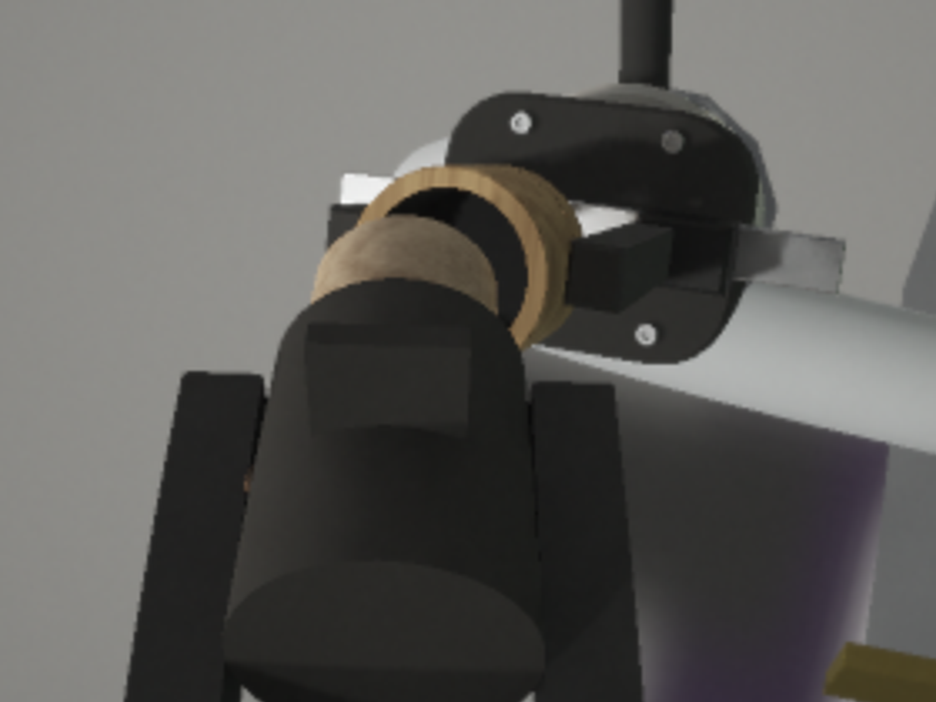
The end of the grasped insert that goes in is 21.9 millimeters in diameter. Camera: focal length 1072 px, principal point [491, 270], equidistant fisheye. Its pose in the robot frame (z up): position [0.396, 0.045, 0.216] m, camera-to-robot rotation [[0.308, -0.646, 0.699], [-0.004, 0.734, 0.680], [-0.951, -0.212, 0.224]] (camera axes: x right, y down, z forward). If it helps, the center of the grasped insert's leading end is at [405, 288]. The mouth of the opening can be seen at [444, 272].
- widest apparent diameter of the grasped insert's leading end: 171 px
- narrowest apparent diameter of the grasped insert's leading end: 138 px
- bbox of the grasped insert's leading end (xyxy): [320, 215, 491, 354]
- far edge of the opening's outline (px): [369, 294]
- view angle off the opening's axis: 20.5°
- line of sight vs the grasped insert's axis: 36.0°
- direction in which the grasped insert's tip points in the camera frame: [-0.02, -0.57, 0.82]
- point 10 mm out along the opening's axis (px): [419, 280]
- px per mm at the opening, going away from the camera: 6.7
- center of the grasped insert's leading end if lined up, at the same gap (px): [389, 288]
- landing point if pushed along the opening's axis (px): [459, 272]
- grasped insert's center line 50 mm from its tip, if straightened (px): [172, 356]
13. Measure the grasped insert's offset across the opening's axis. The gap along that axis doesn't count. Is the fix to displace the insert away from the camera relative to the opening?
Yes
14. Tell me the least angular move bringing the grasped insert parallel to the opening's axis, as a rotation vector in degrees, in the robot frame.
[-12, 19, 26]
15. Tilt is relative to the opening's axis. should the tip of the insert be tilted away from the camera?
no
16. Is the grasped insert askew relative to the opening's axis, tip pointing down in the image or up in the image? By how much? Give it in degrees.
up, 33.4°
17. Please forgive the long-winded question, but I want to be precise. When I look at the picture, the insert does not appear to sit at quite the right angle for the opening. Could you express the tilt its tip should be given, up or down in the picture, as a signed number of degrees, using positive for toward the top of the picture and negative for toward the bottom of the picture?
-33.4°
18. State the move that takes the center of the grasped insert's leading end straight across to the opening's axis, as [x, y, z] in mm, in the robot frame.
[-0.2, 0.5, 2.2]
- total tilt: 34.4°
